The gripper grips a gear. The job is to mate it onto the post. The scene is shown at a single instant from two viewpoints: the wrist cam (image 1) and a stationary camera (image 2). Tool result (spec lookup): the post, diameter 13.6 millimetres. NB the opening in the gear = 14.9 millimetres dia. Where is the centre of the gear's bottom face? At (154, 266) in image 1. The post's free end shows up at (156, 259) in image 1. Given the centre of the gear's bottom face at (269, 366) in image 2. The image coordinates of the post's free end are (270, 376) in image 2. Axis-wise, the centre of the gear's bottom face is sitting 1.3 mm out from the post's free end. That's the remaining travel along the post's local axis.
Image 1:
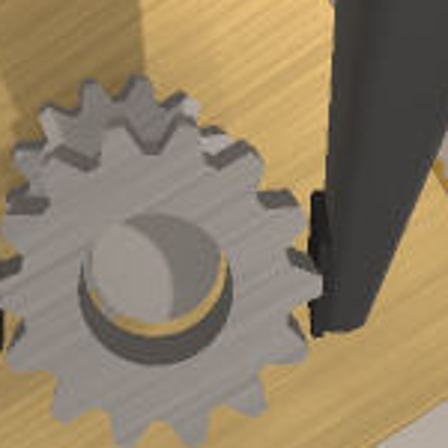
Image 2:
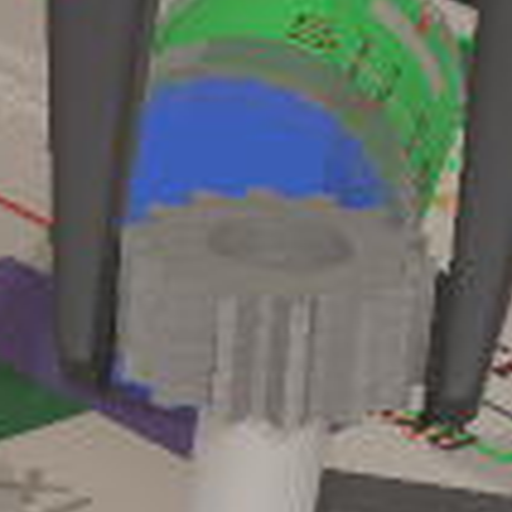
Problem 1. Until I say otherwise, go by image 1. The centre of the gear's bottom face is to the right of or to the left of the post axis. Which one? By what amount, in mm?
0.3 mm left
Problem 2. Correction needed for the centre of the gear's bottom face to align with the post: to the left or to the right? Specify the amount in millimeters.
0.3 mm right
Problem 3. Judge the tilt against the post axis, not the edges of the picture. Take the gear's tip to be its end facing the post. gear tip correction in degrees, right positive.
-4
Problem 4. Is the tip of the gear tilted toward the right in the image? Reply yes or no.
yes
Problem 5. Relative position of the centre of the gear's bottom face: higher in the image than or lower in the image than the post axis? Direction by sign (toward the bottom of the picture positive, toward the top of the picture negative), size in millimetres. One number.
0.5
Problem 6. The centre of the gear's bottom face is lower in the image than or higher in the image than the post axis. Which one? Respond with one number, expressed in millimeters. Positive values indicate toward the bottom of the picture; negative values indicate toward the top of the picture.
0.5
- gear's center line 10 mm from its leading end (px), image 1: (155, 283)
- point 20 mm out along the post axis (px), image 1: (174, 295)
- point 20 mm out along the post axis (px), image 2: (300, 197)
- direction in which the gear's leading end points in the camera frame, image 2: [-0.06, 0.92, 0.40]
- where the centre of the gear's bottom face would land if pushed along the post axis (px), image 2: (267, 378)
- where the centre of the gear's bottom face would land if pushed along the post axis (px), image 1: (153, 263)
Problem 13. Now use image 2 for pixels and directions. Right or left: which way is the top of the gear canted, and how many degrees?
Left, 4 degrees
